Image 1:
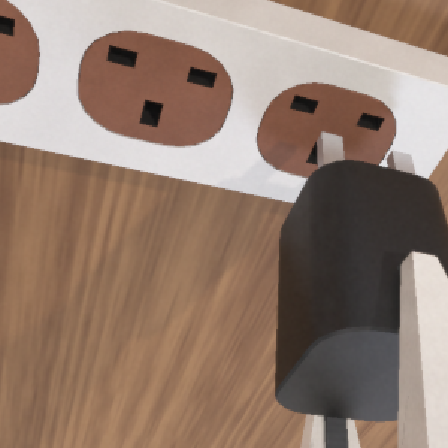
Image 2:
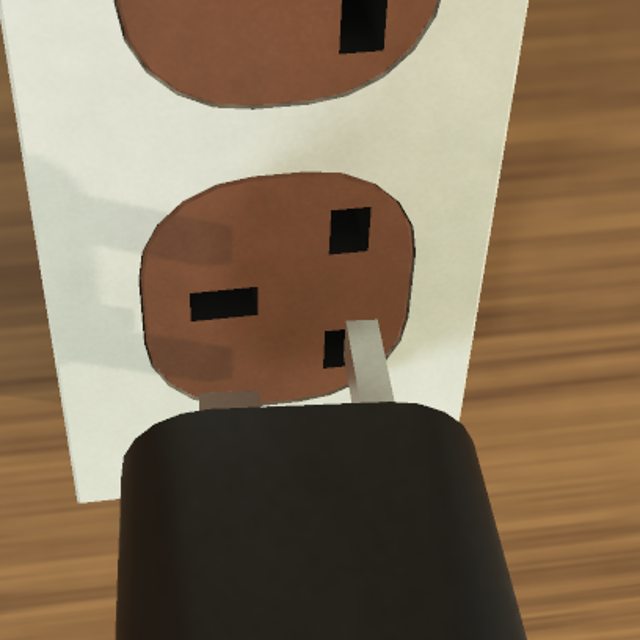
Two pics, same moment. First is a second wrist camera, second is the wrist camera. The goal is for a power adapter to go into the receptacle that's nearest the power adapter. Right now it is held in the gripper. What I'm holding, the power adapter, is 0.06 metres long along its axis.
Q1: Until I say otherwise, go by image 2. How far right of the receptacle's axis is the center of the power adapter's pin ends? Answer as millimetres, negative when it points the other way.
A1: -2.1

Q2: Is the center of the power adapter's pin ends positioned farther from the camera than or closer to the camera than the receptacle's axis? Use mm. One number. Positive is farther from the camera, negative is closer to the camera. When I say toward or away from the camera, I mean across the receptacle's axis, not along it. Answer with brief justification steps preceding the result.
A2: Image 2: tip at [284, 397], receptacle at [278, 299]
Image 1: tip at [351, 168], receptacle at [326, 136]
Let g be the gap along the axis, d the offset away from image 2's camera, and s the offset to the right in image 2
s ≈ -2.1 mm
In image 2 it looks 13.0 mm out along the axis: 0.69 g + 0.72 d + 0.01 s = 13.0
In image 1 it looks 6.3 mm across the axis (right is positive): 0.96 d + 0.29 s = 6.3
Solving: g = 11.4 mm, d = 7.2 mm
Final answer: 7.2

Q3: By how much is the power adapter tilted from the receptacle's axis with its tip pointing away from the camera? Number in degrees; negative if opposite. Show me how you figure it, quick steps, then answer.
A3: Tip at [284, 397]
30 mm back along its center line: [306, 593]
If it were straight, that would be at [328, 592]
The difference has a component of 3.2 px closer to the camera
At about 4.92 px/mm, that's 3.2 / 4.92 = 0.7 mm
Its back end leans asin(0.7 / 30) = 1° that way, so its tip points farther from the camera
Final answer: 1

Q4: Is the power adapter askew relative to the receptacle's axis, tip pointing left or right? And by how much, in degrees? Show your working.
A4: Tip at [284, 397]
30 mm back along its center line: [306, 593]
If it were straight, that would be at [328, 592]
The difference has a component of 21.4 px left
At about 8.78 px/mm, that's 21.4 / 8.78 = 2.4 mm
Its back end leans asin(2.4 / 30) = 5° that way, so its tip points right
Final answer: 5° right
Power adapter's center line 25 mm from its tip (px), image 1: [359, 238]
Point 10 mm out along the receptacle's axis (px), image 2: [290, 350]
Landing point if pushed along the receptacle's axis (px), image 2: [271, 337]
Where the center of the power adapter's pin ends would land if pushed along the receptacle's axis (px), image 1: [347, 143]

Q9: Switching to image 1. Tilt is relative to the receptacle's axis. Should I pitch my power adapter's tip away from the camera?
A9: Yes.

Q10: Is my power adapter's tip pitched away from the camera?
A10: No.
